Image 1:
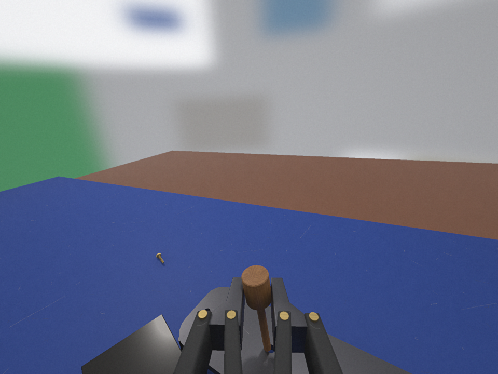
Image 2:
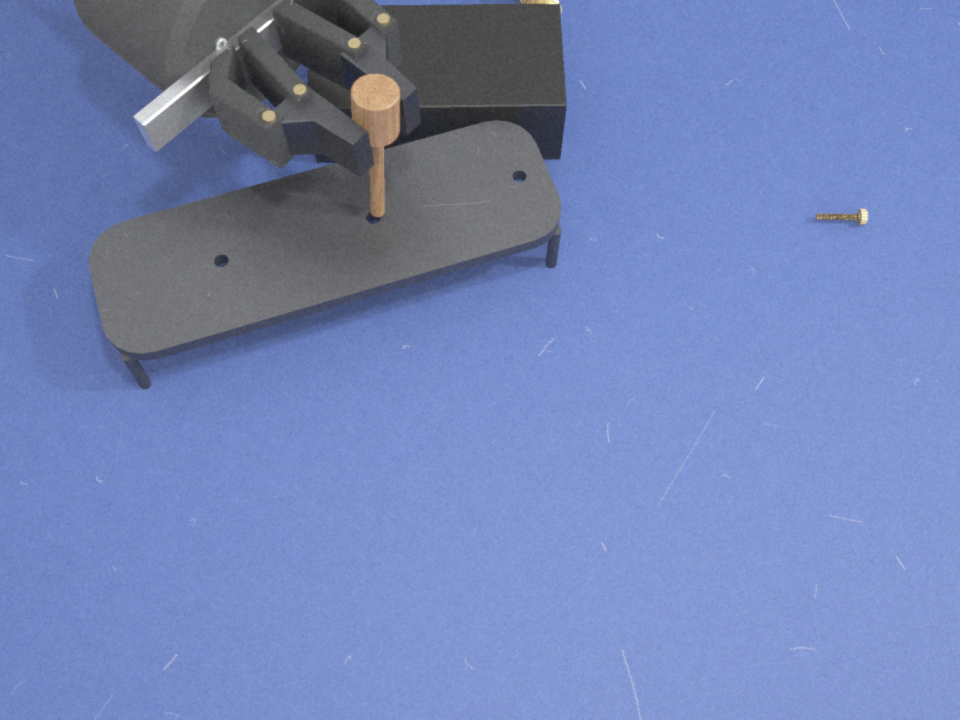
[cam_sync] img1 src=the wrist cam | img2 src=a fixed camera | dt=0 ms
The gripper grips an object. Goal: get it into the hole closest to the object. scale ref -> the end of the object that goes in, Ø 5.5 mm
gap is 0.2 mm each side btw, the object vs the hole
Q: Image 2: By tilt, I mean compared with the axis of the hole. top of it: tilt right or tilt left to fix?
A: left
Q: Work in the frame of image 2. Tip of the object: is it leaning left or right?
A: Left.
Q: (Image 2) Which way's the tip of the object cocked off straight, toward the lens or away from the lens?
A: Toward
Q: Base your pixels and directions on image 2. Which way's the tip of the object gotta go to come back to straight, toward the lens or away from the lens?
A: Away
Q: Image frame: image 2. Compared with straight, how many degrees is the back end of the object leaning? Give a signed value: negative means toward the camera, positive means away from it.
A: +3°
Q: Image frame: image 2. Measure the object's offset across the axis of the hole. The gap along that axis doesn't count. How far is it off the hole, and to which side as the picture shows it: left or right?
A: 2 mm to the right
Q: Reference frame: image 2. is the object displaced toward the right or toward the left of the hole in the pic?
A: toward the right
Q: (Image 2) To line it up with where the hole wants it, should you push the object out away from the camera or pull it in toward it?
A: Pull in
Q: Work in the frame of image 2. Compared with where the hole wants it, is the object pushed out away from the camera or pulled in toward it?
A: Pushed out
